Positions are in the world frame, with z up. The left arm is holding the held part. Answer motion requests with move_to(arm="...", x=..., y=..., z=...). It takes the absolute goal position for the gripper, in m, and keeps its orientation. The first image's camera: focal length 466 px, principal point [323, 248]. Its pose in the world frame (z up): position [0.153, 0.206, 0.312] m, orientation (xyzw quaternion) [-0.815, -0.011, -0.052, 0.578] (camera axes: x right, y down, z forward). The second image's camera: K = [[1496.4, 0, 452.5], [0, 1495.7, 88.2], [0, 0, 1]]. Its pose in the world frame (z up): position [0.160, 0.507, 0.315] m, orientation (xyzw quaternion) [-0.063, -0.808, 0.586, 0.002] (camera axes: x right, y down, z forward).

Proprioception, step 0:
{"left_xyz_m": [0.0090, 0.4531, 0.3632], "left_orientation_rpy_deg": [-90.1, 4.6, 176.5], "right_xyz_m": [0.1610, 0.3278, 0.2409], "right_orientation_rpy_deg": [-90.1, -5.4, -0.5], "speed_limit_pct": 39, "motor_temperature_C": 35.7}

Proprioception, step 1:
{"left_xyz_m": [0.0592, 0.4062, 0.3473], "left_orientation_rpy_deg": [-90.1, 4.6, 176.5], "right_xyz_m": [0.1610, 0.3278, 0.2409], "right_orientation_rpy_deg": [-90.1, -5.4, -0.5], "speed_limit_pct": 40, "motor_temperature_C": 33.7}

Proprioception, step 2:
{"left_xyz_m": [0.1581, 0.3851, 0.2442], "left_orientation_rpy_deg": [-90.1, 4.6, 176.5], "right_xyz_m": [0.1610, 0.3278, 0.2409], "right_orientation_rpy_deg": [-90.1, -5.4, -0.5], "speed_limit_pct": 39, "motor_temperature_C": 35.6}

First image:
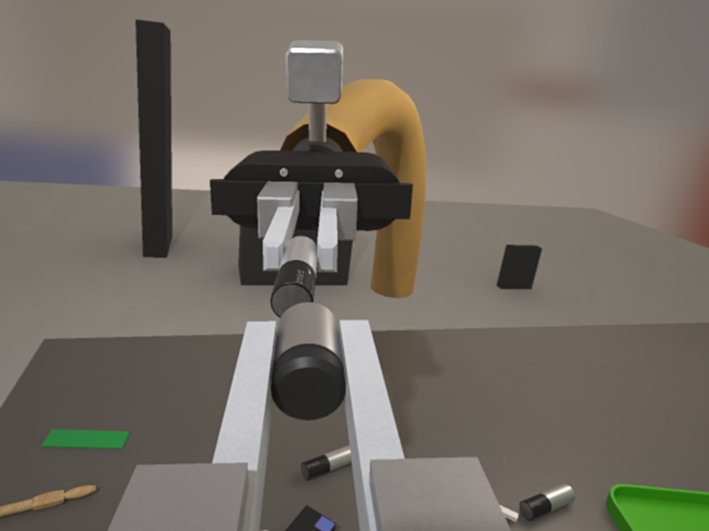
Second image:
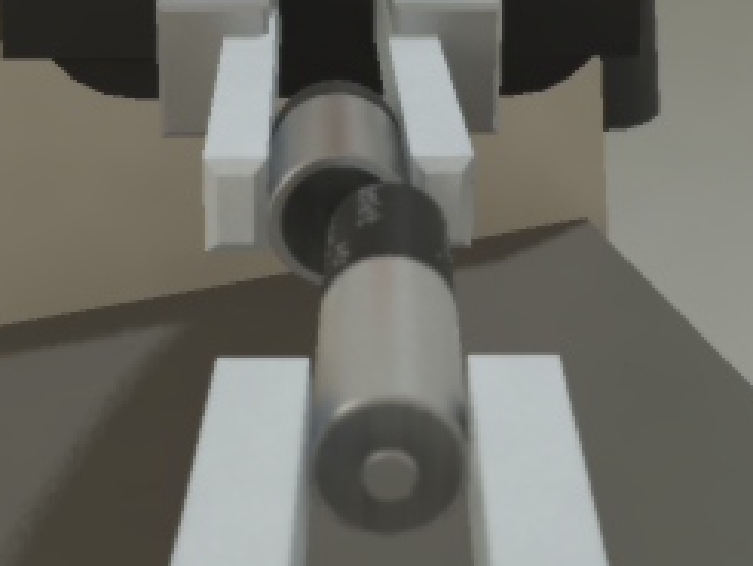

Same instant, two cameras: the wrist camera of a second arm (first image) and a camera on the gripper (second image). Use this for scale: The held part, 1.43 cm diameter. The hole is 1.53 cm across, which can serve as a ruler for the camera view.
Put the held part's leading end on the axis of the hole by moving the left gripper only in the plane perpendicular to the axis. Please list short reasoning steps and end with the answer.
Now at [0.1581, 0.3851, 0.2442]
Move by [0.0055, -0.0001, -0.0027]
x: 0.1581 + 0.0055 = 0.1636
y: 0.3851 - 0.0001 = 0.3850
z: 0.2442 - 0.0027 = 0.2415
=> move_to(arm="left", x=0.1636, y=0.3850, z=0.2415)

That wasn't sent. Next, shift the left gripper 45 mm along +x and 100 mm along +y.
move_to(arm="left", x=0.2031, y=0.4851, z=0.2442)
